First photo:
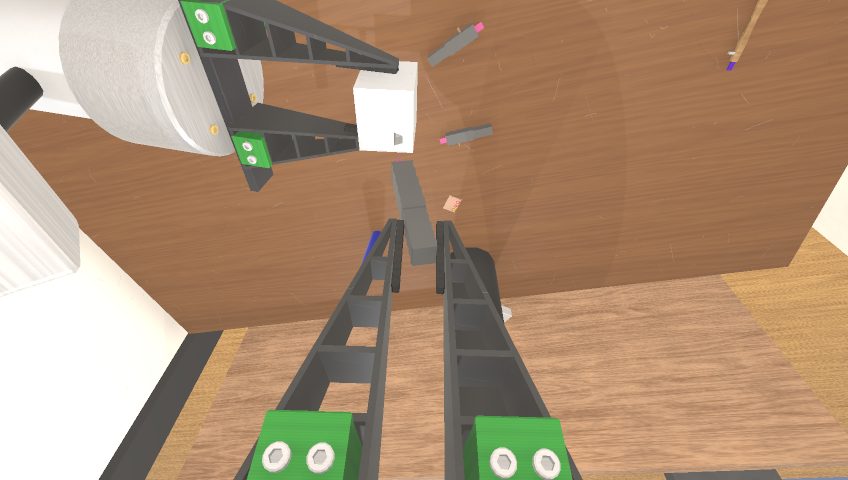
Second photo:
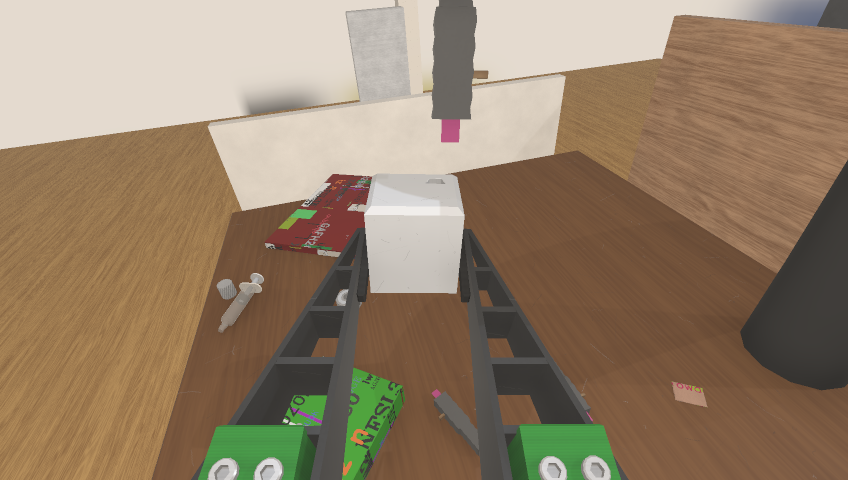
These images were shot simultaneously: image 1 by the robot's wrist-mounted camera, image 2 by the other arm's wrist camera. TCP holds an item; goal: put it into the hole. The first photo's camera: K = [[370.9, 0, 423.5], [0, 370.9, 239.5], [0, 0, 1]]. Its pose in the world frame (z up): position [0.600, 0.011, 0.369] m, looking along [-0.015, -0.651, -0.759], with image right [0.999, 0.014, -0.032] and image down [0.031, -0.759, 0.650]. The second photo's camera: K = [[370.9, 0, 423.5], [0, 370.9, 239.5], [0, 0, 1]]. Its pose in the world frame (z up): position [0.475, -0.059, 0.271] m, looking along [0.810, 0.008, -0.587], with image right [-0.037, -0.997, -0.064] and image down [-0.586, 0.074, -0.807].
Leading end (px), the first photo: (399, 163)
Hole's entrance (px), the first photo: (398, 139)
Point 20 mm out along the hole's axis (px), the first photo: (393, 165)
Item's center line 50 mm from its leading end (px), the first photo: (422, 246)
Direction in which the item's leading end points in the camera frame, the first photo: [-0.20, -0.70, 0.68]
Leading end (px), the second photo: (449, 141)
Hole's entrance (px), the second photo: (435, 180)
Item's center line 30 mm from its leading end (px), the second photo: (453, 31)
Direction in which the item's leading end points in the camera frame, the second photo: [-0.01, 0.92, 0.38]
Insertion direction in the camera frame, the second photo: [-0.02, 0.81, 0.59]
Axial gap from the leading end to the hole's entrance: 12.7 mm
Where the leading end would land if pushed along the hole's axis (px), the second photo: (447, 178)
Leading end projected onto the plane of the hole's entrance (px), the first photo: (401, 147)
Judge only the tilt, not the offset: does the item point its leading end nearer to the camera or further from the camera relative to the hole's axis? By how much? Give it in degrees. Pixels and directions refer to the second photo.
Nearer, 13.5°
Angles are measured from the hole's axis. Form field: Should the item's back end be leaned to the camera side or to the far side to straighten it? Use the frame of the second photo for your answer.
The back end should be leaned 13.5° to the camera side.
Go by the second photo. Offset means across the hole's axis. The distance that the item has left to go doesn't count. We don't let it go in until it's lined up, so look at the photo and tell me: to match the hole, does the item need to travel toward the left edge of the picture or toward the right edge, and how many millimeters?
Toward the left edge, 3.7 mm
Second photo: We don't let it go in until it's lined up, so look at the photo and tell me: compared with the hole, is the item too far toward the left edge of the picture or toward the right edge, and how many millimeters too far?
Toward the right edge, 3.7 mm
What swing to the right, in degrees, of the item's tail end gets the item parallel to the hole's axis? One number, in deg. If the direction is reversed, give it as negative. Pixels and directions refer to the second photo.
+1.4
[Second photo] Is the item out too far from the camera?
Yes
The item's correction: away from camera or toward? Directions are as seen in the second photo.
Toward the camera.
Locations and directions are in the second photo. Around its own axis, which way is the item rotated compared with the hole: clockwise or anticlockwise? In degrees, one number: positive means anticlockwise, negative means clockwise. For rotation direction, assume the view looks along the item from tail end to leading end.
0.0
